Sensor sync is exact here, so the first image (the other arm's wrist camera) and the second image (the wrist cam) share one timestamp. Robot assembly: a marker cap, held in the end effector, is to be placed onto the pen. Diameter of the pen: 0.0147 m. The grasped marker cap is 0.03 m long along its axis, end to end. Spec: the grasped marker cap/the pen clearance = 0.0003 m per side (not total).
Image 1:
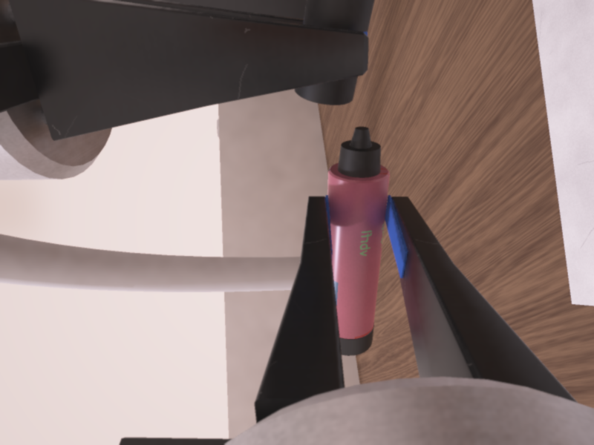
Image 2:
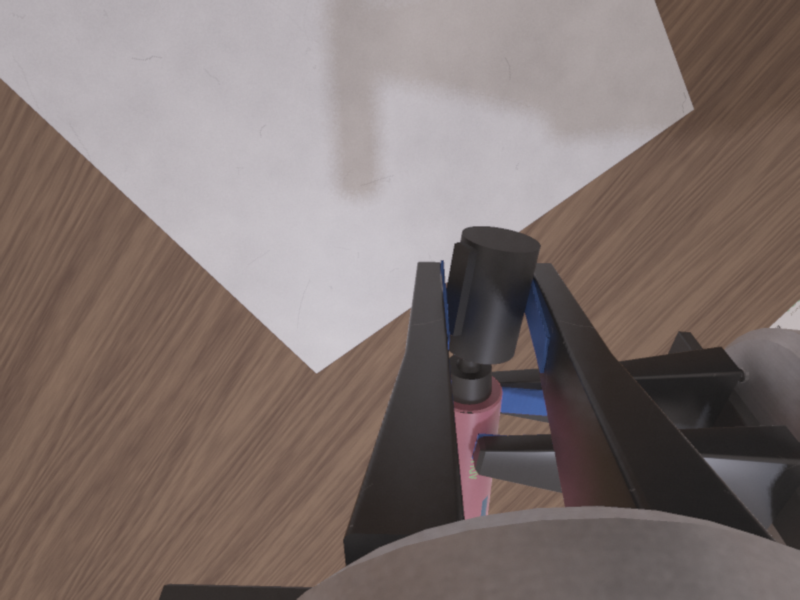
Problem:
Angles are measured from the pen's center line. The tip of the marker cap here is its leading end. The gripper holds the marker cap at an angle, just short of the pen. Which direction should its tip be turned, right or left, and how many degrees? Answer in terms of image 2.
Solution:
Right, 6.3 degrees
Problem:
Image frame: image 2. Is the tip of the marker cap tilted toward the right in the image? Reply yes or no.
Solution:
no
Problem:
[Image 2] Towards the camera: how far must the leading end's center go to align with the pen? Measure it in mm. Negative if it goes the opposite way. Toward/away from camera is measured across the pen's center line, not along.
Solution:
-13
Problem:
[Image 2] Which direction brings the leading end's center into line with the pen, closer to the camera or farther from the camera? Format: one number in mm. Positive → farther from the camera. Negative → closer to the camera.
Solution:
+13
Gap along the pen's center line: 11 mm
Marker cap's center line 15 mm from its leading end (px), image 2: [489, 293]
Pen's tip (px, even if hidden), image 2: [470, 349]
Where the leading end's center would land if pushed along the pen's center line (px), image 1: [322, 127]
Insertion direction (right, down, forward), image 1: [0.00, 0.89, 0.46]
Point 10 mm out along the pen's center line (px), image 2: [472, 320]
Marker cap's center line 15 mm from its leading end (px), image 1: [332, 45]
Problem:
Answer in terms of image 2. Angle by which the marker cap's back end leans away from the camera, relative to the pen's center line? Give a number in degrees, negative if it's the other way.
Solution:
+9.3
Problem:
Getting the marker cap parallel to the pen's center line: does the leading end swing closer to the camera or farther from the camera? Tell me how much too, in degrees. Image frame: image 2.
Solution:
9.3° farther
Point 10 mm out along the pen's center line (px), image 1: [364, 97]
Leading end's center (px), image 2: [478, 346]
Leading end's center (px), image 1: [323, 94]
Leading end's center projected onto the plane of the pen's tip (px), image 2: [475, 378]
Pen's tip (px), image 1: [361, 128]
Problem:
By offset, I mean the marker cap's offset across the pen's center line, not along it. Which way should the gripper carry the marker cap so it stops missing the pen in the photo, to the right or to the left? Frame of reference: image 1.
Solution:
It should carry it to the right.
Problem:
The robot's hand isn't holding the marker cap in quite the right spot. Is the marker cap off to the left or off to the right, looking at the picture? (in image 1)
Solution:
It's off to the left.
